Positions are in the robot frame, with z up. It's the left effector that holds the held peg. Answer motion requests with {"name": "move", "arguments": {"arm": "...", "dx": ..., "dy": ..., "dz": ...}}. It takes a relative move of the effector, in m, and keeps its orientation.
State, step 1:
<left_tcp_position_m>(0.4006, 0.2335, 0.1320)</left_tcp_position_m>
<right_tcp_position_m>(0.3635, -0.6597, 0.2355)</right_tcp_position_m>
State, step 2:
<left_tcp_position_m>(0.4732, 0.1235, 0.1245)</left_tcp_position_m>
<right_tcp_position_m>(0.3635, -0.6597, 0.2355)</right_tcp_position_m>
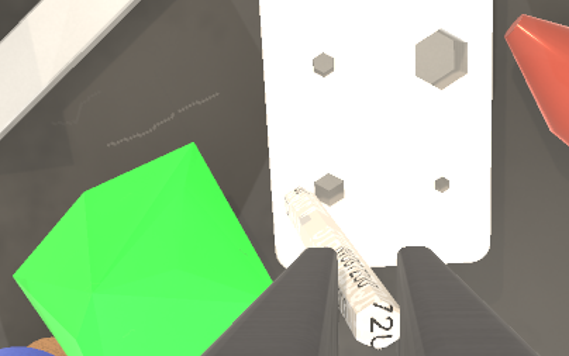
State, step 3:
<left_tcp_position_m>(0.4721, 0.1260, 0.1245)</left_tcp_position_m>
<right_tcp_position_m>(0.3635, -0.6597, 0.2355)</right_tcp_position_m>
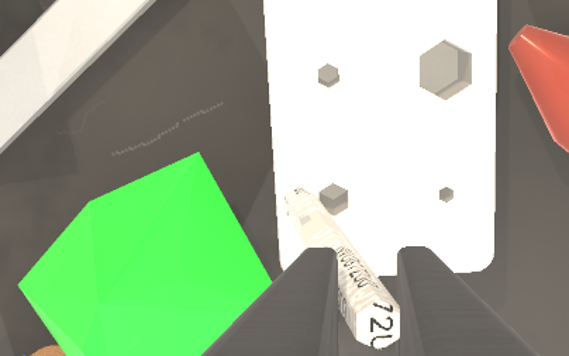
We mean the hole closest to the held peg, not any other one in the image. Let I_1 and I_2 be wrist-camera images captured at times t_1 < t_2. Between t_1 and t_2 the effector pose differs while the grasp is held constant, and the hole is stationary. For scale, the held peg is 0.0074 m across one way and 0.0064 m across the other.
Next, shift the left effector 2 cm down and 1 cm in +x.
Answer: {"name": "move", "arguments": {"arm": "left", "dx": 0.0100, "dy": 0.0000, "dz": -0.0200}}
